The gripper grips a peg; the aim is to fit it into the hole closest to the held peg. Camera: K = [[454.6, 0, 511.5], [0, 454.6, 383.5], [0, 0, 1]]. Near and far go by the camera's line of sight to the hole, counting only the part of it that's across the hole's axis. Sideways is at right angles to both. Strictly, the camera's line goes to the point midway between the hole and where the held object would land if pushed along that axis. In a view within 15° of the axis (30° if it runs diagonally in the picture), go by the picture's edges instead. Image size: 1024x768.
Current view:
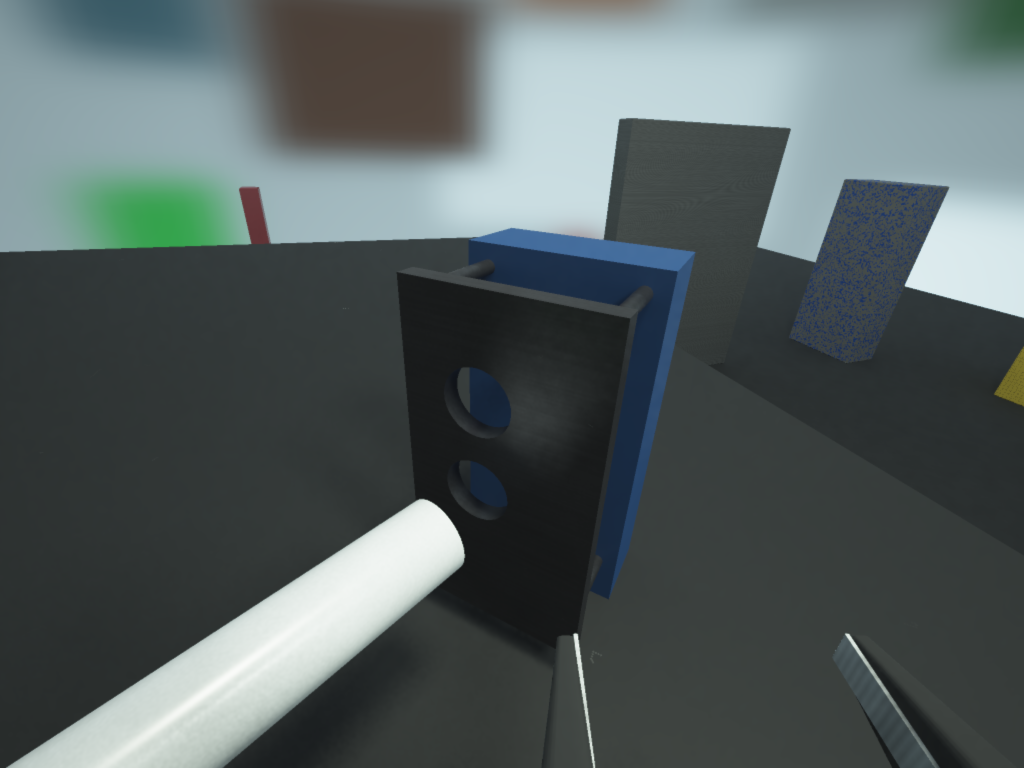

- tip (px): (437, 534)
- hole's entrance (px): (476, 490)
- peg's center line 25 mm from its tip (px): (356, 594)
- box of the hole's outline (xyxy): [447, 460, 507, 519]
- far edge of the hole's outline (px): (461, 506)
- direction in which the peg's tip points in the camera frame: [0.65, -0.34, 0.68]
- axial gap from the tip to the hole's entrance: 20.3 mm
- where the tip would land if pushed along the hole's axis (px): (476, 490)
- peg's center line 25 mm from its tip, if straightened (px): (371, 606)
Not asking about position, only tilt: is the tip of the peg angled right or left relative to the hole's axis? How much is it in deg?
right, 10°
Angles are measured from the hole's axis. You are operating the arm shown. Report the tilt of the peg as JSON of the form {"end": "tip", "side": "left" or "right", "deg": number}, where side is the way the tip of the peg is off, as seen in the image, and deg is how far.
{"end": "tip", "side": "right", "deg": 10}
